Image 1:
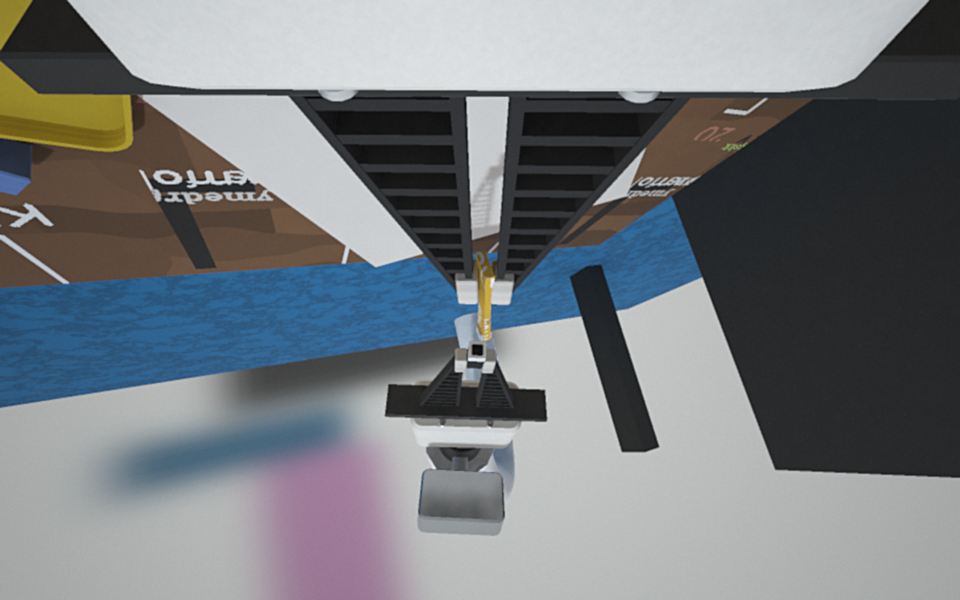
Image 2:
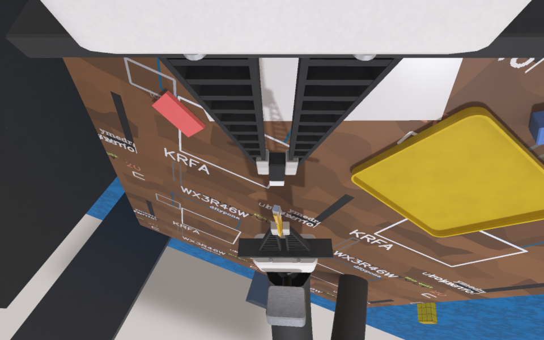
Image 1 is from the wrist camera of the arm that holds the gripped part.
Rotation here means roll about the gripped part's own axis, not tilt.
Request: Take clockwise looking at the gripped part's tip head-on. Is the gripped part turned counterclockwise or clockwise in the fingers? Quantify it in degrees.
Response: clockwise, 19.0 degrees
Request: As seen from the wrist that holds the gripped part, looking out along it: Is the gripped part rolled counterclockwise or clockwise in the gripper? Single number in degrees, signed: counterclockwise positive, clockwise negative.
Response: 19.0
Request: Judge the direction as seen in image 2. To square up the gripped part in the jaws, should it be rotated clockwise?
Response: no
